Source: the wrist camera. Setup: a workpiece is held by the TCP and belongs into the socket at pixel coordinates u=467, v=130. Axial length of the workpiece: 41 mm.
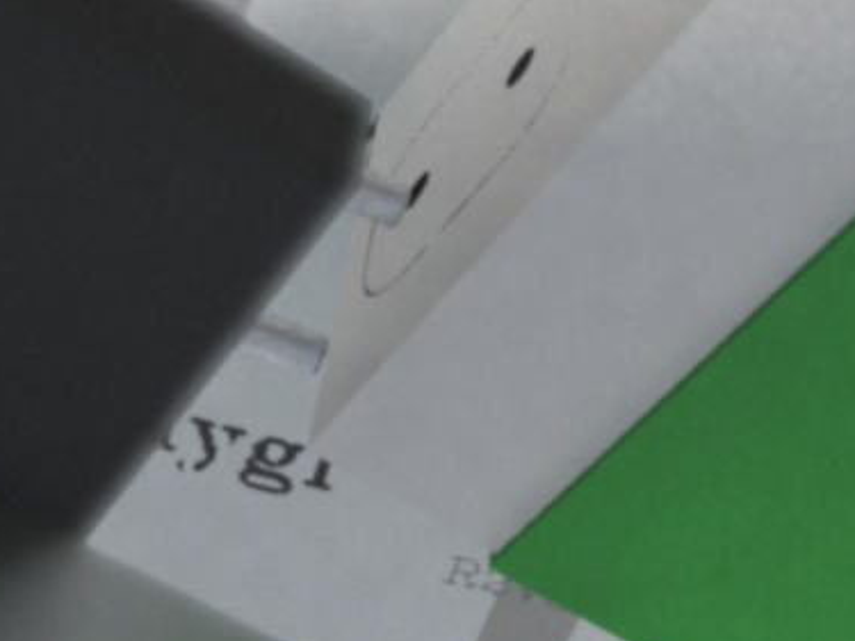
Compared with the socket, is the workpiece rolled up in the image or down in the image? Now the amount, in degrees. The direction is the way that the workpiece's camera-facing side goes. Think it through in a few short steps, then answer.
Across its tip, its midline runs from [313, 373] to [412, 191]
Matched to the socket, that would run from [314, 366] to [411, 197]
So it's rolled about 5° up in the image
Answer: Up, 5°
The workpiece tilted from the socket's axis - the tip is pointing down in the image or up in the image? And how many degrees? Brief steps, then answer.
Tip at [361, 285]
10 mm back along its center line: [265, 245]
If it were straight, that would be at [272, 233]
The difference has a component of 14.6 px down in the image
At about 10.59 px/mm, that's 14.6 / 10.59 = 1.4 mm
Its back end leans asin(1.4 / 10) = 8° that way, so its tip points up in the image
Answer: Up, 8°
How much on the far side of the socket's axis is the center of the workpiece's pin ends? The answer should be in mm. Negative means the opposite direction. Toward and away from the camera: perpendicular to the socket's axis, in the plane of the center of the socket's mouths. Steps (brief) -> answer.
Tip at [361, 285], socket at [467, 130]
Gap along the axis ≈ 4.1 mm
Pushed straight in, it lands at [396, 306]
Its miss has a component of 30.9 px toward the camera
Scale that way ≈ 2.63 px/mm
Offset = 30.9 / 2.63 = 11.7 mm
Answer: -11.7
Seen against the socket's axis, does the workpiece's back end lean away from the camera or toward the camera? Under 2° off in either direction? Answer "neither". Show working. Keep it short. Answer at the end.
If it were straight, the workpiece would be seen about 76° from end-on
It's seen about 81° from end-on
Its back end leans 81 - 76 = 5° away from the camera, so its tip points toward the camera
Answer: Away
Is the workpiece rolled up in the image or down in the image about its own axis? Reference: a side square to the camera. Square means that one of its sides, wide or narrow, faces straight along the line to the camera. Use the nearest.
Down
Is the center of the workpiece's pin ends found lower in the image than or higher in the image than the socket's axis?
Lower
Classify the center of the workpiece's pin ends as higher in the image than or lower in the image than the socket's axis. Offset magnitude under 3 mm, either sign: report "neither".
Lower
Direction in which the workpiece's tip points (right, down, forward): [0.90, 0.40, 0.20]
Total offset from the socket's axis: 22.2 mm
